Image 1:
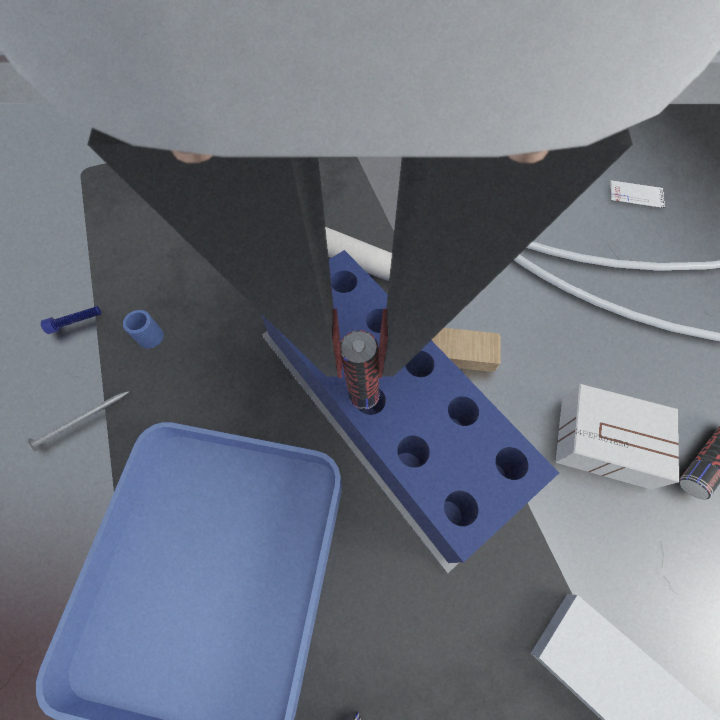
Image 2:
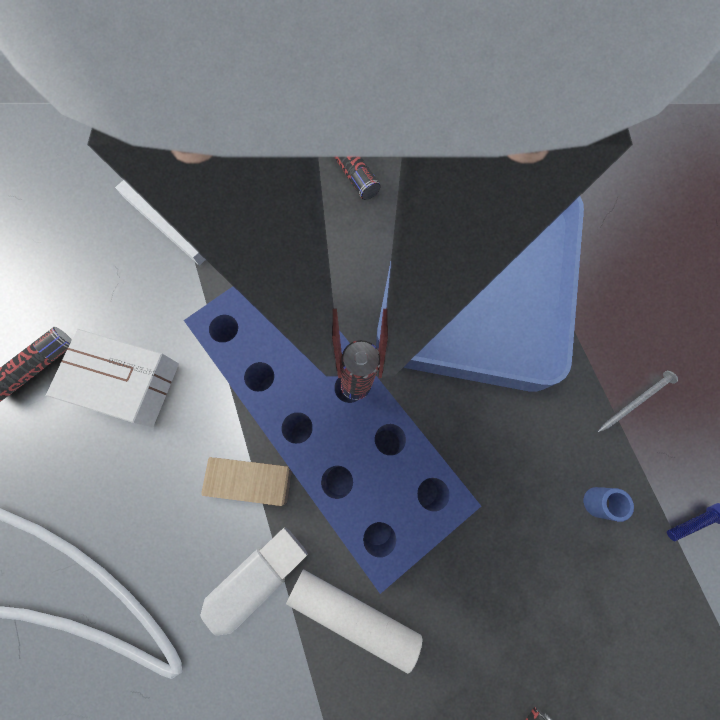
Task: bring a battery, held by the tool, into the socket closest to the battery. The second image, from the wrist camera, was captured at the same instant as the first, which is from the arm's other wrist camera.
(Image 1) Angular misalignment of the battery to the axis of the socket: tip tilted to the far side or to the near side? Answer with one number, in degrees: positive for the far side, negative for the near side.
0
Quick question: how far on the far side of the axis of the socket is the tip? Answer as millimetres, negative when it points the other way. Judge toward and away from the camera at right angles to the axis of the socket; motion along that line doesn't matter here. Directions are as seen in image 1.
0
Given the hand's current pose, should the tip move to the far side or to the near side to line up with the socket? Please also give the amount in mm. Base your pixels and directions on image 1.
0 mm
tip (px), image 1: (364, 395)
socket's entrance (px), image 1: (370, 400)
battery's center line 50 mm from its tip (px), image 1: (358, 346)
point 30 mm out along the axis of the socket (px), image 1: (372, 375)
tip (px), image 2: (355, 385)
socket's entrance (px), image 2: (349, 387)
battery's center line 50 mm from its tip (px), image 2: (361, 358)
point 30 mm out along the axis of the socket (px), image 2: (347, 374)
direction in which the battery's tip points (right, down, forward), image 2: [-0.05, 0.25, 0.97]
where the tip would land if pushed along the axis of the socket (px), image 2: (356, 387)
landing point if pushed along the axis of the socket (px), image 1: (363, 400)
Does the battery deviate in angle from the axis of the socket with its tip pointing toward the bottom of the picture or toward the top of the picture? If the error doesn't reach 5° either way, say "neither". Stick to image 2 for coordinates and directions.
neither
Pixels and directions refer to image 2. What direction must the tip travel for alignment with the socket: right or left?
left
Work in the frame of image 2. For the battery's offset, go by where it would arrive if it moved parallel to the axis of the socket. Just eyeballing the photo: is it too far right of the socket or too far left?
It's too far right.
